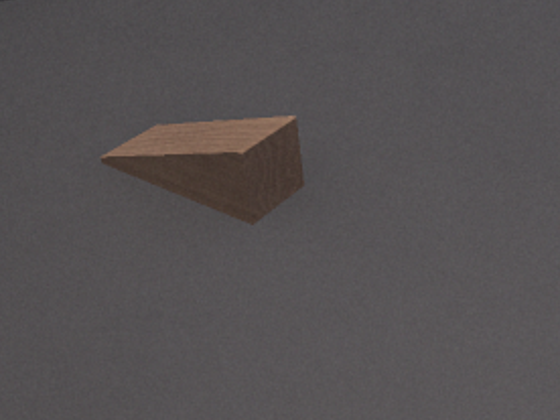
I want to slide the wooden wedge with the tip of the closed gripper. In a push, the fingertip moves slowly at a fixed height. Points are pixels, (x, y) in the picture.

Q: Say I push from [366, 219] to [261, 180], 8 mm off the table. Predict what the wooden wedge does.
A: It slides along with almost no turn.
